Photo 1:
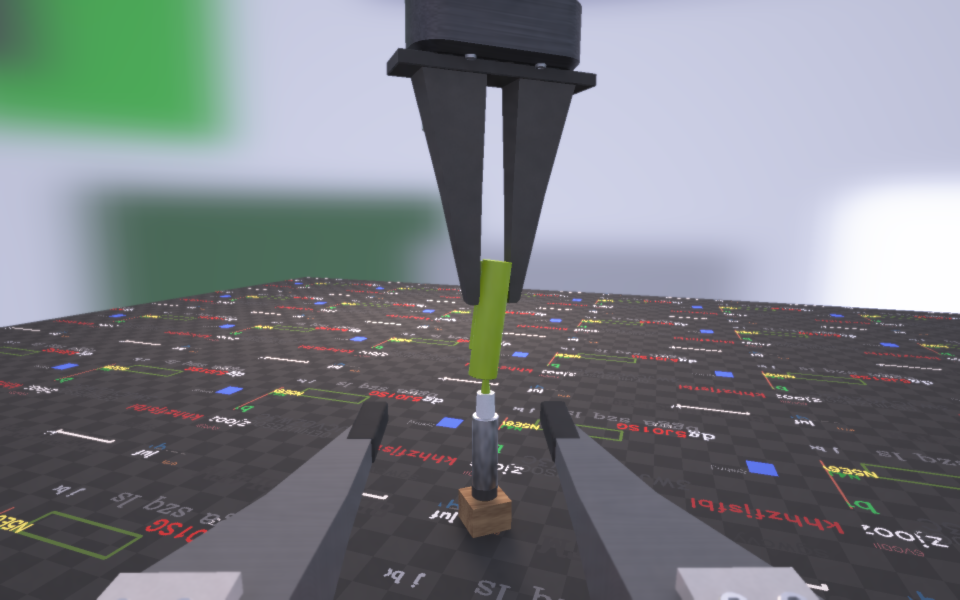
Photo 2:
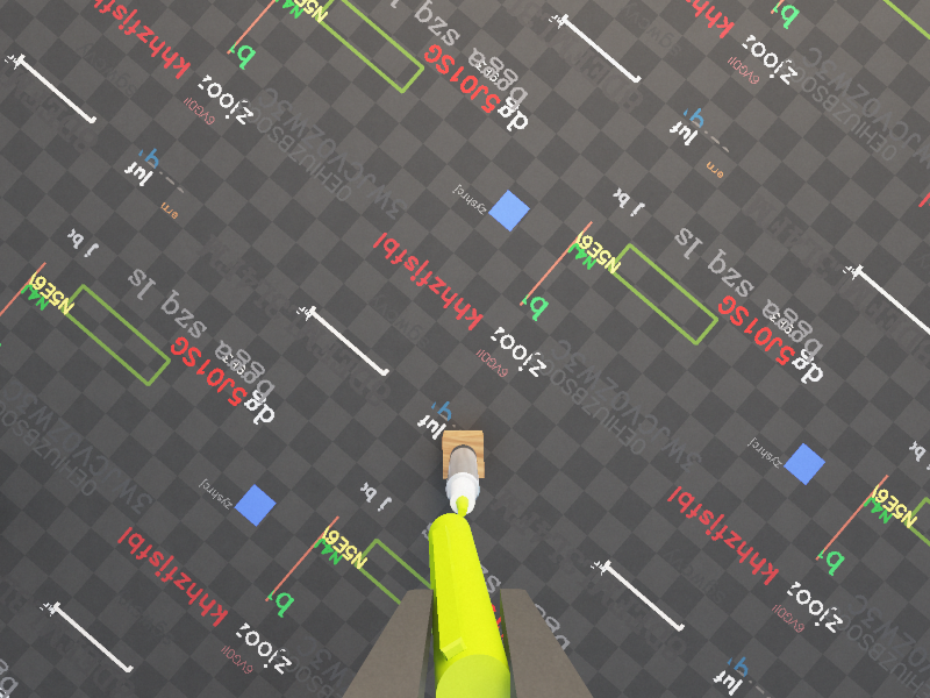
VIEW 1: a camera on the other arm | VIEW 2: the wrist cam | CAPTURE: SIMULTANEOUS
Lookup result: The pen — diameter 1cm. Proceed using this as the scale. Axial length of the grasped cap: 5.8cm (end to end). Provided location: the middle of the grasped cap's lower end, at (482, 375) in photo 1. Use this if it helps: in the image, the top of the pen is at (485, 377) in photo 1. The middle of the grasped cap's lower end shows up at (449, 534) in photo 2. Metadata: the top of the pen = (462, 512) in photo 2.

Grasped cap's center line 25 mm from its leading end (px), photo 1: (488, 326)
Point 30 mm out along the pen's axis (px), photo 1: (486, 319)
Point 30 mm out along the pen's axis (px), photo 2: (461, 562)
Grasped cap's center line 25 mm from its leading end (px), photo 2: (457, 580)
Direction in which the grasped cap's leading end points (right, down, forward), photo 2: [-0.12, 0.01, 0.99]
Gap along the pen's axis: 3 mm
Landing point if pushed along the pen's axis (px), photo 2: (450, 529)
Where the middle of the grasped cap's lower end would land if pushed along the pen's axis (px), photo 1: (482, 381)
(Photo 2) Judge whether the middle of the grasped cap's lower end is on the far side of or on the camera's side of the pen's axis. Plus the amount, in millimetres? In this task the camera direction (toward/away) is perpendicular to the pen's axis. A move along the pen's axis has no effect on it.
6 mm to the far side
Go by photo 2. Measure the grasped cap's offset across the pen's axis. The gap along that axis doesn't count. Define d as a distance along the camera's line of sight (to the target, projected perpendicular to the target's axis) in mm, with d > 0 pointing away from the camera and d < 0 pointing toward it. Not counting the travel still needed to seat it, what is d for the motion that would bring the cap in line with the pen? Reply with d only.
-6
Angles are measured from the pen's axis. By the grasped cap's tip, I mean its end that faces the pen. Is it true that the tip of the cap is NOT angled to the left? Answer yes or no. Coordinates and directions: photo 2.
no
